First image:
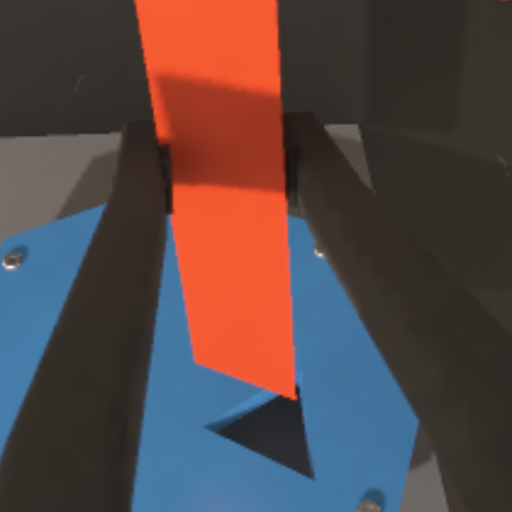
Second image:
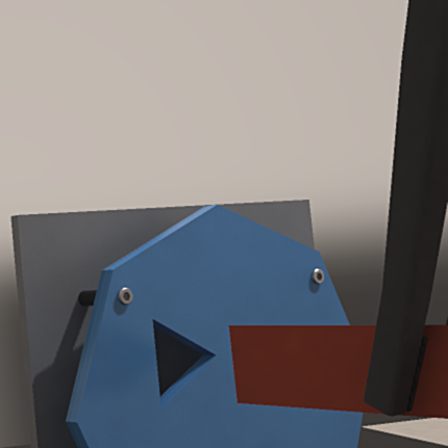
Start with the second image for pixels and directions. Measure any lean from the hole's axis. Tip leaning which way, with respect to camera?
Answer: Toward the camera.

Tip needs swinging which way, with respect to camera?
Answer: Away from the camera.

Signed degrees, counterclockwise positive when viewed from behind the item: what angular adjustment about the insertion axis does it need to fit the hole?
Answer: -2

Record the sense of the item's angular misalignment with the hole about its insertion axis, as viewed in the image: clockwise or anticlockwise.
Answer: anticlockwise

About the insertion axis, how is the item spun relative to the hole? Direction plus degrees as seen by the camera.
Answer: CCW 2°

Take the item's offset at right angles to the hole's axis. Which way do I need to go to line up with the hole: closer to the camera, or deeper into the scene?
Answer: Closer to the camera.
